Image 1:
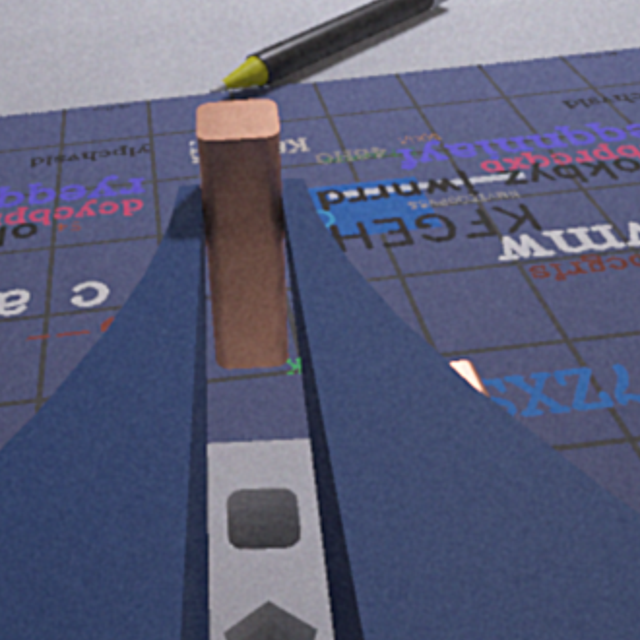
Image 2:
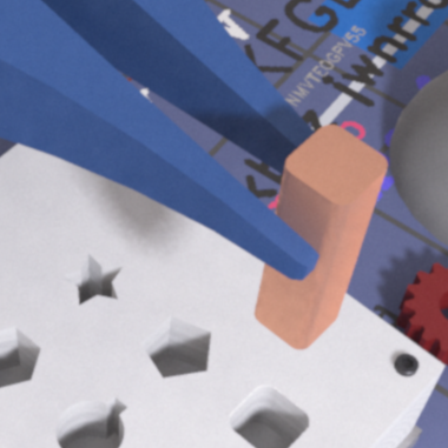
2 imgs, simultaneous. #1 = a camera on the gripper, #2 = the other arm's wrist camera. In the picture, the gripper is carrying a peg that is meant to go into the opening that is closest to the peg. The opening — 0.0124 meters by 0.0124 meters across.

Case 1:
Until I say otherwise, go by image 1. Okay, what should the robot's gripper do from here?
It's lined up and straight, so slide it straight in.

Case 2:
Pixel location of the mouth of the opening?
(262, 517)

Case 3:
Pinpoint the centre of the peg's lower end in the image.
(251, 343)

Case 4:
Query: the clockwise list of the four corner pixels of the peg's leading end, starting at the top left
(215, 322), (284, 318), (289, 366), (215, 369)

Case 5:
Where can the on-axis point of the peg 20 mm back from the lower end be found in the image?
(244, 234)

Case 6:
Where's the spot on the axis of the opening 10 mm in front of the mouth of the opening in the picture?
(260, 476)

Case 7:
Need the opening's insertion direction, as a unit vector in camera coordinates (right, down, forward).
[0.09, 0.88, 0.46]

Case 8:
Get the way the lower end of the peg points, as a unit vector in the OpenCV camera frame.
[0.08, 0.88, 0.46]

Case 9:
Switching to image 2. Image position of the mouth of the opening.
(269, 420)

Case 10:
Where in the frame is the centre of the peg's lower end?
(296, 313)

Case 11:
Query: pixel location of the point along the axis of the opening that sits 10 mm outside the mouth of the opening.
(276, 396)

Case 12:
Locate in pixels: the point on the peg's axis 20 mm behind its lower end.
(315, 243)

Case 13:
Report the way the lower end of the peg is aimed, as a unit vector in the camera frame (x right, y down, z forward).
[-0.01, 0.50, 0.86]

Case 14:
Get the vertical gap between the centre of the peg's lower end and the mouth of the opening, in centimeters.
3.9

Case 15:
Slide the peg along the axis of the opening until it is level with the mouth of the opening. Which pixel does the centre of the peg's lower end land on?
(267, 419)

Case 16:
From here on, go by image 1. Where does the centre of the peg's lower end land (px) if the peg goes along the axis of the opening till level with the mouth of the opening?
(262, 519)
